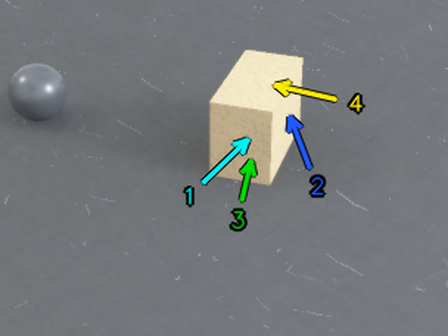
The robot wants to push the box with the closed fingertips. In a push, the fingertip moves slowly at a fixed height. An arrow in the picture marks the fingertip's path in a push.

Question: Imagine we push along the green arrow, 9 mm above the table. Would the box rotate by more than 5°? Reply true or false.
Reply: false
